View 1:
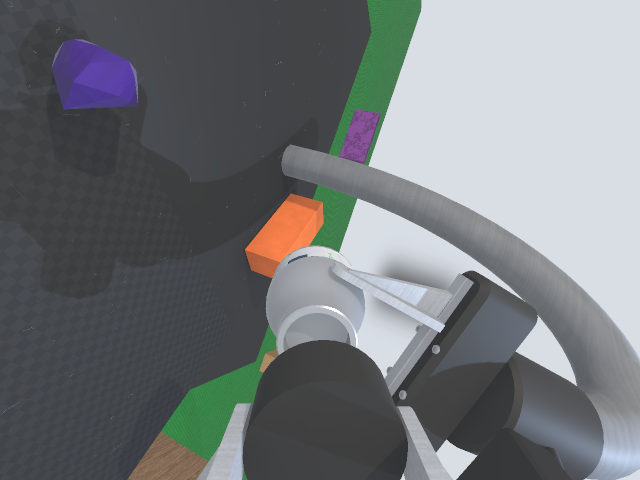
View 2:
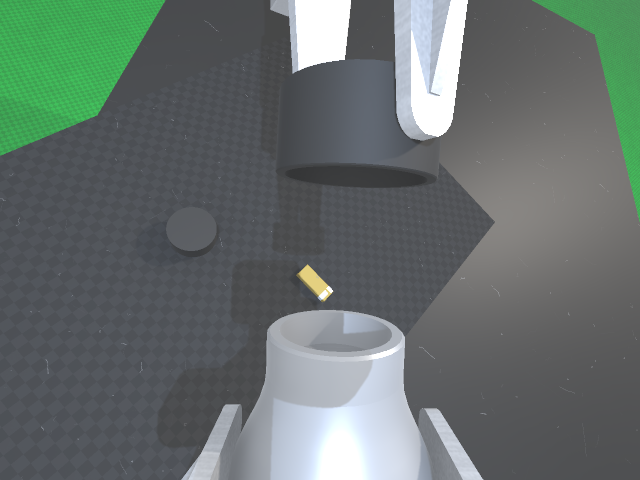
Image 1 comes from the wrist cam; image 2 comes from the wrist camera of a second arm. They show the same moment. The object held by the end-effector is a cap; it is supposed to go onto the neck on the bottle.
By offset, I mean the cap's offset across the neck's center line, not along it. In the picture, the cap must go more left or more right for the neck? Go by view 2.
More left
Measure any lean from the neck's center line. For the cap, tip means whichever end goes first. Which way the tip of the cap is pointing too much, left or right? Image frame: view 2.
It points too much to the left.
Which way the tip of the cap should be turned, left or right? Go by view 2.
It should be turned to the right.
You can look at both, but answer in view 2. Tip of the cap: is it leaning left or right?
Left.
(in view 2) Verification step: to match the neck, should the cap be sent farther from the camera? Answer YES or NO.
NO
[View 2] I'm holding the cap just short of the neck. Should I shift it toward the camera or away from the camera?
I should shift it toward the camera.
